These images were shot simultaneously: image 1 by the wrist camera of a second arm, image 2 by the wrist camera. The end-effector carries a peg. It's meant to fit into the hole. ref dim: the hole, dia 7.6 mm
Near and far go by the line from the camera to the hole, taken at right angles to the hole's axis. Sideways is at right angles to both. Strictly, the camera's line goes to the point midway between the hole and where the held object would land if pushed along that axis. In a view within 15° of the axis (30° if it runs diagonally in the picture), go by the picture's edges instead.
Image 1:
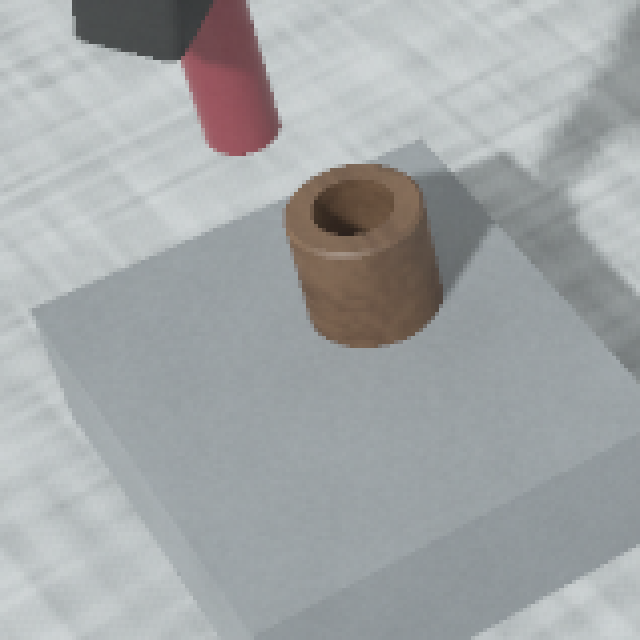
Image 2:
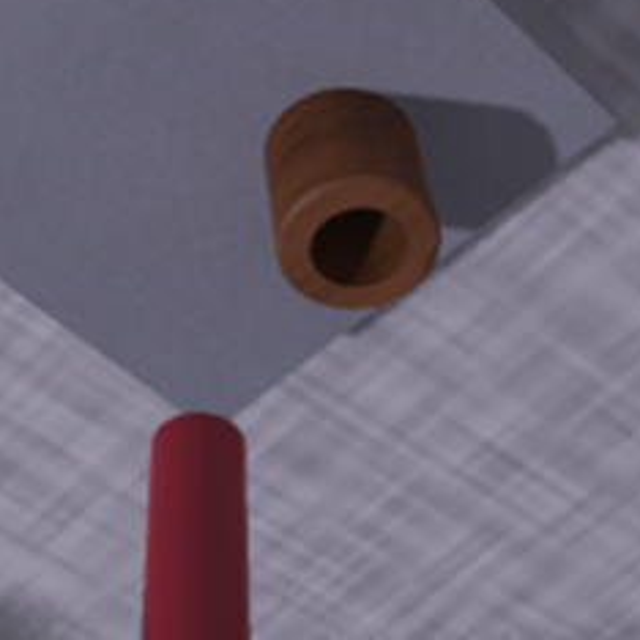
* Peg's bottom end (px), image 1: (243, 133)
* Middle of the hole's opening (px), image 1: (353, 207)
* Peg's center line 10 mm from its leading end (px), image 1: (217, 44)
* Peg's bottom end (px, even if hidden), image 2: (198, 442)
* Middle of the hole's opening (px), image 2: (359, 247)
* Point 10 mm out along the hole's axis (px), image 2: (376, 337)
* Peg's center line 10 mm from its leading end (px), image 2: (196, 571)
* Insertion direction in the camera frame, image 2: [-0.04, -0.47, 0.88]
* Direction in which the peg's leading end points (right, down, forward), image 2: [0.00, -0.48, 0.88]
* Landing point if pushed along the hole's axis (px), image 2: (189, 237)
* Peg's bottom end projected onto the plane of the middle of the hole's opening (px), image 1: (292, 305)
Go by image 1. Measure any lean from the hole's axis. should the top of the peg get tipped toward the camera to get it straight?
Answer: no
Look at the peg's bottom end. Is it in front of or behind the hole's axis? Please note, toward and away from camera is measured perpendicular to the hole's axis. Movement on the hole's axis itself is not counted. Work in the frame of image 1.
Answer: In front
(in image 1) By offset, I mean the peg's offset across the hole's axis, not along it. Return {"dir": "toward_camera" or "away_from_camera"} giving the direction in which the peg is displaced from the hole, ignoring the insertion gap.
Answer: {"dir": "toward_camera"}
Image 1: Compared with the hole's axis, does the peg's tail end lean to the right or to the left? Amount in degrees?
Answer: Left, 1 degree
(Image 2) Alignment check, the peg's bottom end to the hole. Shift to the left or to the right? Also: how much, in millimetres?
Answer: Right, 12.7 mm
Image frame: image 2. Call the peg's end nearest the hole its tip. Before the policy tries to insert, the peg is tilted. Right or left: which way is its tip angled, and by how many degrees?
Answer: Right, 3 degrees
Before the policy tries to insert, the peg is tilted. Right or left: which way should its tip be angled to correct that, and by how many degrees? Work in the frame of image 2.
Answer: Left, 3 degrees
